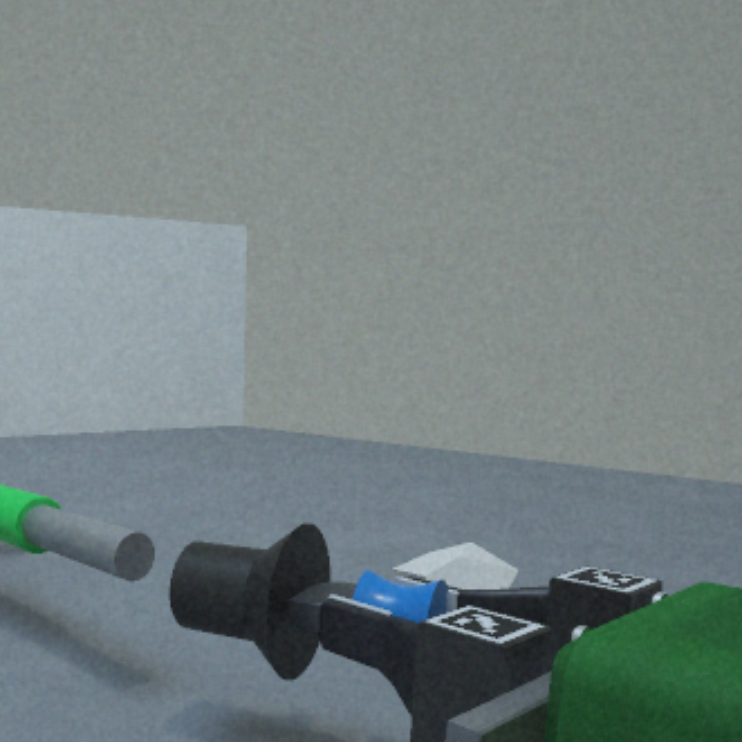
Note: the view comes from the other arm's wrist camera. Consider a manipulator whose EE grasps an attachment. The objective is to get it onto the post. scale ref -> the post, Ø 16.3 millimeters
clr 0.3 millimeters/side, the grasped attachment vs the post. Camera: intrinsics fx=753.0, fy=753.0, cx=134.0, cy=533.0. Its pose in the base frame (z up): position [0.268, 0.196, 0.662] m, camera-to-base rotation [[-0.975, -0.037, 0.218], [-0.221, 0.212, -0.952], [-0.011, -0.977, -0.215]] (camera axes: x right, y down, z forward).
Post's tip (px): [135, 557]
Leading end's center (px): [192, 584]
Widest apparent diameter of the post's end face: 50 px
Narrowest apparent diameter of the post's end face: 39 px
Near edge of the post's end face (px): [116, 550]
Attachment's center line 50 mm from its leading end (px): [358, 610]
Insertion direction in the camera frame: [-0.58, -0.17, 0.80]
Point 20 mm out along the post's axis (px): [173, 569]
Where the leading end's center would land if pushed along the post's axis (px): [136, 565]
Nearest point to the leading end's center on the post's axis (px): [191, 575]
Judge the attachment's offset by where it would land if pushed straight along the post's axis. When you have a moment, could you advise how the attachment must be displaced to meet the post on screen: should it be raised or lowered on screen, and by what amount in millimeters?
Raised, 2 mm
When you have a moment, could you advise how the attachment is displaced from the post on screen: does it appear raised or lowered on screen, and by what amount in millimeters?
Lowered, 2 mm
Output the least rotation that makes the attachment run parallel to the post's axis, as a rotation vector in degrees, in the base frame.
[-1, -1, -19]
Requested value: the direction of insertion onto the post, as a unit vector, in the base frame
[0.75, -0.67, 0.00]
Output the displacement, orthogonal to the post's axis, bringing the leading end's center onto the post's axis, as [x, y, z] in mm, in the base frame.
[0.2, 0.2, 2.8]
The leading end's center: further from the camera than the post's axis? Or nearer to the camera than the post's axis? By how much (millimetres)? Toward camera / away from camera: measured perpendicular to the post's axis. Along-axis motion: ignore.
Further, 1 mm
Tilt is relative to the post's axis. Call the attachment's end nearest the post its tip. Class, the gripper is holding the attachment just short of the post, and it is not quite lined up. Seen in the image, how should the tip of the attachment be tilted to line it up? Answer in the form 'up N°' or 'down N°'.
up 9°
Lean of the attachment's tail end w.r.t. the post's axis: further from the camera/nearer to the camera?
Further
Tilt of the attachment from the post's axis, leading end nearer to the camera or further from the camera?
Nearer
